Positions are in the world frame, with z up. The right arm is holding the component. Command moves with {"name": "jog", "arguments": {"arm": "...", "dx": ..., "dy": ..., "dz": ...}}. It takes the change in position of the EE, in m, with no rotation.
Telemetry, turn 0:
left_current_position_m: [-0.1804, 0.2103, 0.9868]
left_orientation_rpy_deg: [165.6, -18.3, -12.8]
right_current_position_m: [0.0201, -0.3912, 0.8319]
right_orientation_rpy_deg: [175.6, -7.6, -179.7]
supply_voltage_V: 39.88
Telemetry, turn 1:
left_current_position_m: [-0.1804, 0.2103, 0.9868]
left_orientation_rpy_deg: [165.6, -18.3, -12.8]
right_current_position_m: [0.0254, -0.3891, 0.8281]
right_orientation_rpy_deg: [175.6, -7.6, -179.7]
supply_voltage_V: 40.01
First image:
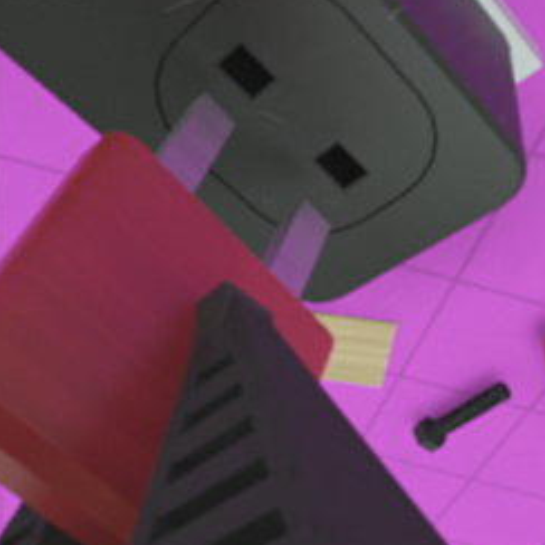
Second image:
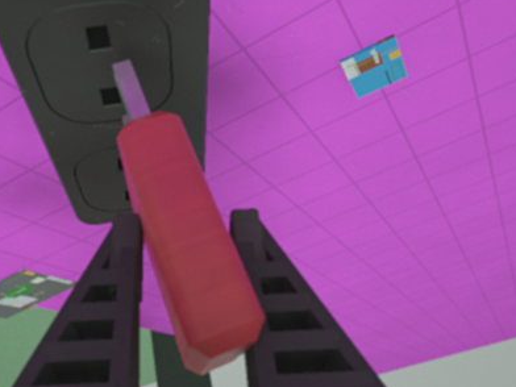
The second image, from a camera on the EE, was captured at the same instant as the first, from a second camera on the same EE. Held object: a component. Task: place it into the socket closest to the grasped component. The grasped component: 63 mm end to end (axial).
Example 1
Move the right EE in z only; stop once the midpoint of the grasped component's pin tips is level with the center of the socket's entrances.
{"name": "jog", "arguments": {"arm": "right", "dx": 0.0000, "dy": 0.0000, "dz": -0.0087}}
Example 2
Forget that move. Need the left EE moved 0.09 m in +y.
{"name": "jog", "arguments": {"arm": "left", "dx": 0.0000, "dy": 0.0900, "dz": 0.0000}}
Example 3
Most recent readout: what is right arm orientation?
[175.6, -7.6, -179.7]
